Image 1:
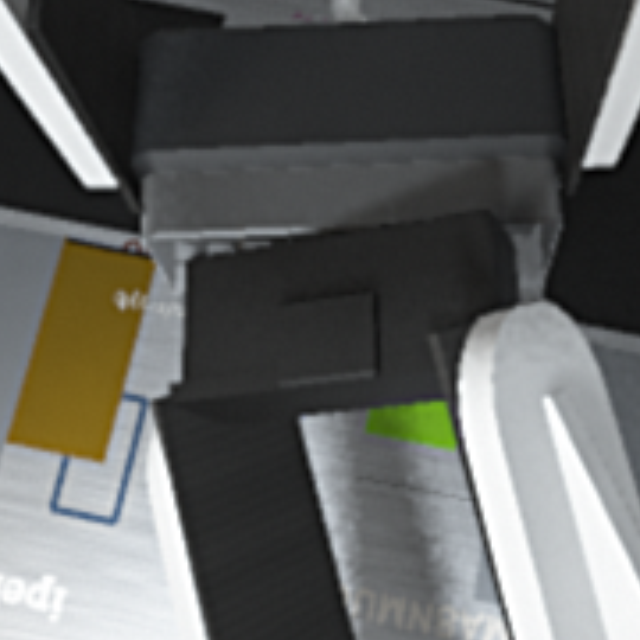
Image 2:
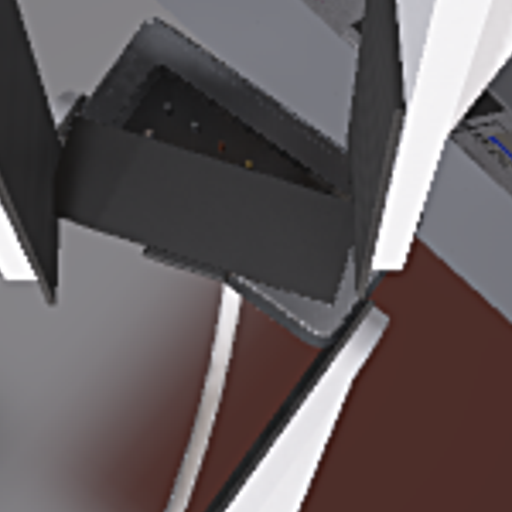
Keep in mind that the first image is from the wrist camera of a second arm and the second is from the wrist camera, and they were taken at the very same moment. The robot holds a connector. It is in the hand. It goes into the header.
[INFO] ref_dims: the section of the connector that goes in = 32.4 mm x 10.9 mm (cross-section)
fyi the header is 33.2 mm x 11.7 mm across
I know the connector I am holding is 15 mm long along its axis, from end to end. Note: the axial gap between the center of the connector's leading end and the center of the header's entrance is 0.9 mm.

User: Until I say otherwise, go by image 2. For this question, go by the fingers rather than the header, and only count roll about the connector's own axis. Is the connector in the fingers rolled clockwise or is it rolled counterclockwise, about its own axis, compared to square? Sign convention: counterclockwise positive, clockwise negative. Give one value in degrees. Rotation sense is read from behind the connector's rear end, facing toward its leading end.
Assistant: -19

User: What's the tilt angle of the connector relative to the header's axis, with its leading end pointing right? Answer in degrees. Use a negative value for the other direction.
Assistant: 0

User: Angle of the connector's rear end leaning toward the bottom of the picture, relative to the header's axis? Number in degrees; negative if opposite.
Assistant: 0

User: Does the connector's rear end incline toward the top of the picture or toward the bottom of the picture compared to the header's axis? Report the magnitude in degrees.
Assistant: 0°

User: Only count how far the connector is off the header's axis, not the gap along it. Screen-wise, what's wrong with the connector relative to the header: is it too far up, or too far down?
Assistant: It's too far down on the screen.

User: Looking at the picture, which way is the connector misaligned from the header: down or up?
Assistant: Down

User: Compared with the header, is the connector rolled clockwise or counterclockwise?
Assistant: Counterclockwise
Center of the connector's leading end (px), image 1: [349, 251]
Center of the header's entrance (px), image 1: [354, 265]
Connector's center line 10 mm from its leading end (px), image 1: [351, 346]
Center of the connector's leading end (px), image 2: [208, 220]
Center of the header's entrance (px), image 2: [238, 175]
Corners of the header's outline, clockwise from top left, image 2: [158, 60], [374, 215], [319, 291], [103, 136]
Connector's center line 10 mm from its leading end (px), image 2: [204, 213]
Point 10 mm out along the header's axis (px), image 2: [237, 165]
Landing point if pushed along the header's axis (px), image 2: [208, 221]
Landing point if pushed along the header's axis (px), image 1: [348, 242]

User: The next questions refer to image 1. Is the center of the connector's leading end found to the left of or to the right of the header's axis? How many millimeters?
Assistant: Left, 0.6 mm
